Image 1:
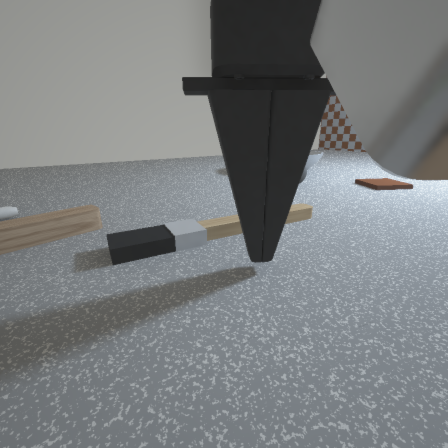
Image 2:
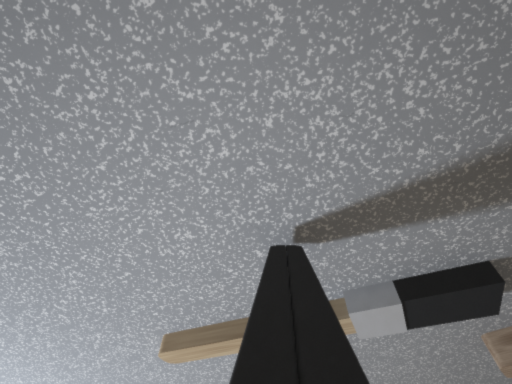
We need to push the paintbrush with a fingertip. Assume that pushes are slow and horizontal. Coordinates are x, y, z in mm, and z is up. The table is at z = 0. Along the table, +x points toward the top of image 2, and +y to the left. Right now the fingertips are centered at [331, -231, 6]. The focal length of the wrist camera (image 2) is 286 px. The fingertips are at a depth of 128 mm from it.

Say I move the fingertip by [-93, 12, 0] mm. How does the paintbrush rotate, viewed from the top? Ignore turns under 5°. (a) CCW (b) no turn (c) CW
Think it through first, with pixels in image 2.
The push goes from [285, 251] to [257, 344].
In image 2, it goes mostly down.
The center of mass is at [326, 320].
The push's line passes left of the center of mass.
Pushing down, left of the center of mass, turns it counterclockwise.
Answer: a
